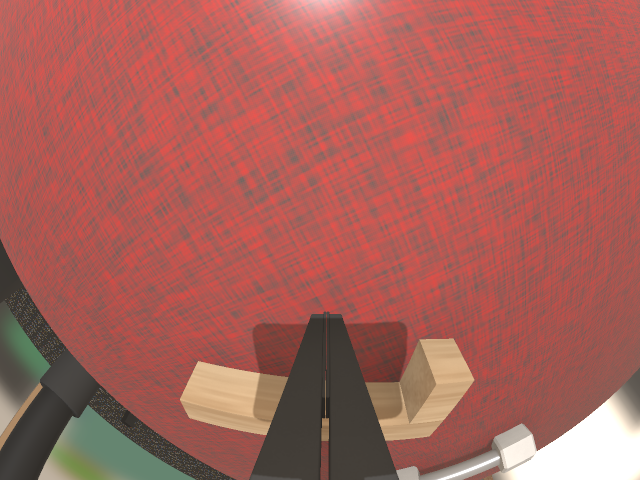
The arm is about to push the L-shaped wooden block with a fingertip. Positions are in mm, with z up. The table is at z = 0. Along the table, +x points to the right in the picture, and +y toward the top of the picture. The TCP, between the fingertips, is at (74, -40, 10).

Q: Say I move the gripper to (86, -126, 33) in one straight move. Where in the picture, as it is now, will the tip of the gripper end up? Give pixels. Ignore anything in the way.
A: (343, 446)

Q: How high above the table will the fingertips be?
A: 33 mm

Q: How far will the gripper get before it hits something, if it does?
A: About 51 mm
